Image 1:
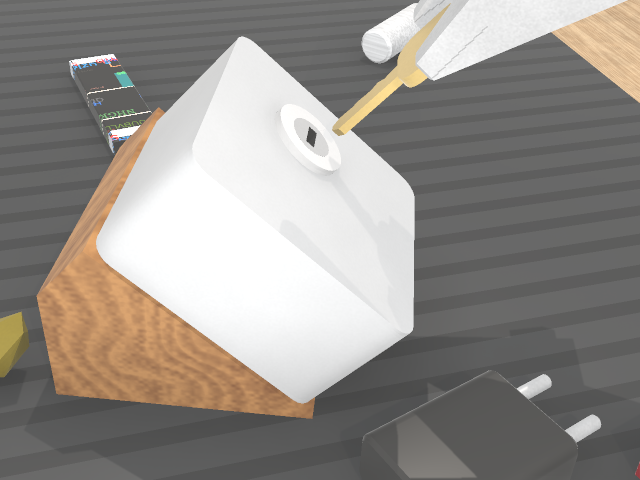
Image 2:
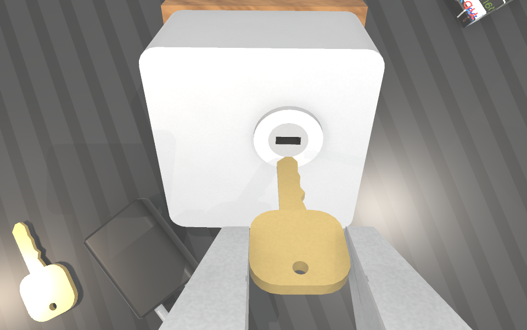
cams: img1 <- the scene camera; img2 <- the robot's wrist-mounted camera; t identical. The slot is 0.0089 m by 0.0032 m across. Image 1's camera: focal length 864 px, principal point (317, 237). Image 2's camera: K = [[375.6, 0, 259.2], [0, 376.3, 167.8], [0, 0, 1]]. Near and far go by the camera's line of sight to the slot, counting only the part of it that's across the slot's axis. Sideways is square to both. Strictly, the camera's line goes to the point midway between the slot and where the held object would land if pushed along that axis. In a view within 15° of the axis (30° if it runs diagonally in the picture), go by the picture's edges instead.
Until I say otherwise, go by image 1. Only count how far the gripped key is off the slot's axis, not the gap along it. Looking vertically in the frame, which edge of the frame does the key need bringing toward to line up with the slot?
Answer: The top edge
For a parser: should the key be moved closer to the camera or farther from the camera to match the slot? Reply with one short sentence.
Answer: It should be moved closer to the camera.
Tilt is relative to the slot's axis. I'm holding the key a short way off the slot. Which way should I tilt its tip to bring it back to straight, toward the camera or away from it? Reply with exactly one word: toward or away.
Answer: away
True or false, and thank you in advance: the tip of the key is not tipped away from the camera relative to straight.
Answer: True
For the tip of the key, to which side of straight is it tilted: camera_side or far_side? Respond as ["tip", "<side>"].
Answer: ["tip", "camera_side"]
